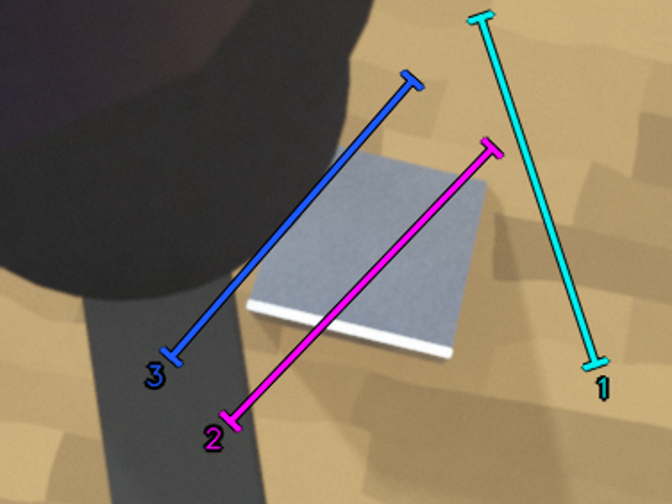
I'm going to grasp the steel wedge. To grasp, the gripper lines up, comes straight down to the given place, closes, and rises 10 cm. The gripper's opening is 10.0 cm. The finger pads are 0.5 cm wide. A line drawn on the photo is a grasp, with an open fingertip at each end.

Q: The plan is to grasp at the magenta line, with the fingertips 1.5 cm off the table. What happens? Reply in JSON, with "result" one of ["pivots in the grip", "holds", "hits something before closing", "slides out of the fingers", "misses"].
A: {"result": "slides out of the fingers"}
